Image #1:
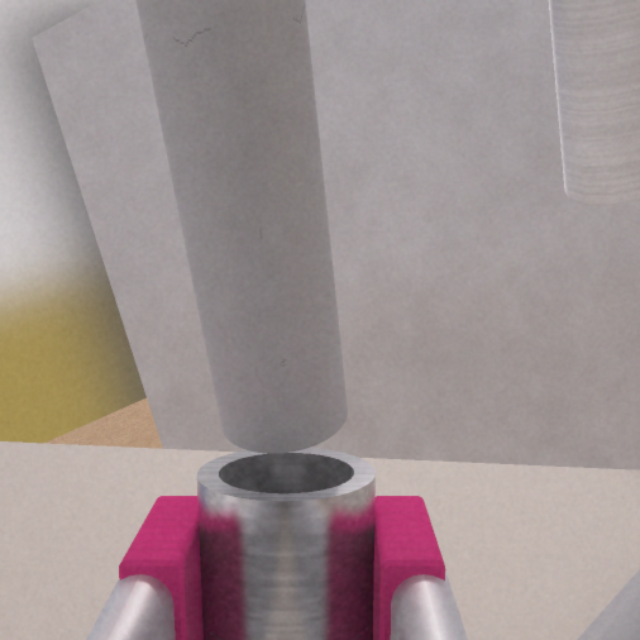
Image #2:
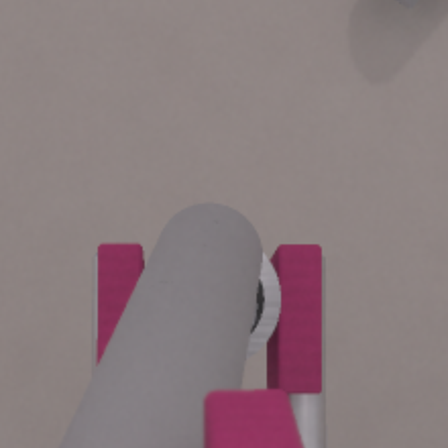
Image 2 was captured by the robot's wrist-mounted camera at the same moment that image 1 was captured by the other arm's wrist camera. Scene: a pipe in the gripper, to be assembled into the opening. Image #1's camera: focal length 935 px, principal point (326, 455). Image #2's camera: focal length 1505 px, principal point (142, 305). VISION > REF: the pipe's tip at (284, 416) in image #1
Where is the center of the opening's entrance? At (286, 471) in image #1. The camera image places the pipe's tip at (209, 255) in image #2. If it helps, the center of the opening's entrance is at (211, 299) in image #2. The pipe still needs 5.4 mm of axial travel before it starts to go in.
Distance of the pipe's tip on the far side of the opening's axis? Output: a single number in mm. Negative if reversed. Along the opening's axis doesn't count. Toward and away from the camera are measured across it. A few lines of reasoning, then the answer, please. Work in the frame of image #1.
Leading end at (284, 416), opening at (286, 471)
Gap along the axis ≈ 5.4 mm
Pushed straight in, it lands at (285, 456)
Its miss has a component of 14.8 px away from the camera
Scale that way ≈ 2.35 px/mm
Offset = 14.8 / 2.35 = 6.3 mm
So: +6.3

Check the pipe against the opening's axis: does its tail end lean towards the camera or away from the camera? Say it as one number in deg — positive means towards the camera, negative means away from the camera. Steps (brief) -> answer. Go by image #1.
If it were straight, the pipe would be seen about 76° from end-on
It's seen about 57° from end-on
Its tail end leans 76 - 57 = 19° towards the camera, so its leading end points away from the camera
So: +19

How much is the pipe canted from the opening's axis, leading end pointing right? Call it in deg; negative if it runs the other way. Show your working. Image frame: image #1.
Leading end at (284, 416)
30 mm back along its center line: (249, 184)
If it were straight, that would be at (281, 167)
The difference has a component of 30.8 px left
At about 8.91 px/mm, that's 30.8 / 8.91 = 3.5 mm
Its tail end leans asin(3.5 / 30) = 7° that way, so its leading end points right
So: +7
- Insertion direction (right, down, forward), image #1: [0.00, 0.96, 0.28]
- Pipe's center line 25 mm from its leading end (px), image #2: (195, 298)
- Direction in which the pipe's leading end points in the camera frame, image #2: [0.12, -0.27, 0.96]
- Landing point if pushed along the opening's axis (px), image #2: (208, 258)
